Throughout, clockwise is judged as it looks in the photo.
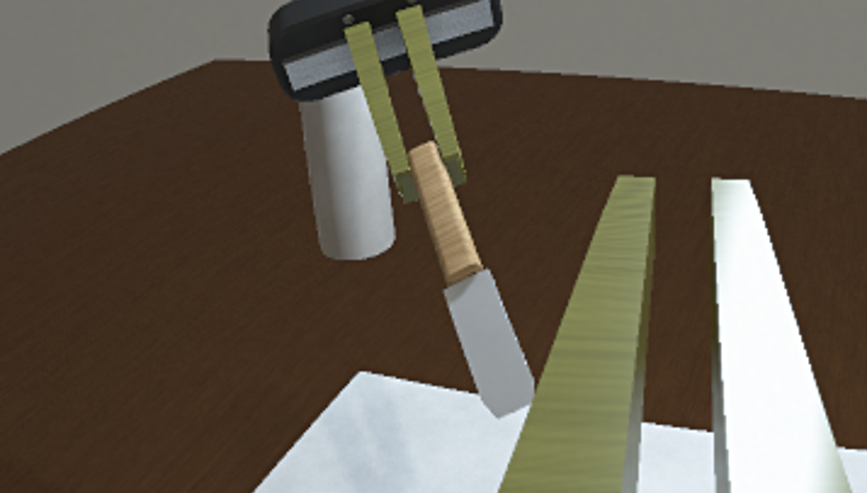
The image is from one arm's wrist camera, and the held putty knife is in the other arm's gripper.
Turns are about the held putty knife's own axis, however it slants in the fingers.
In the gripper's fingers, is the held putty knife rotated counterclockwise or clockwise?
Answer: counterclockwise
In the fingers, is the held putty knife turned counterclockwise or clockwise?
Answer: counterclockwise
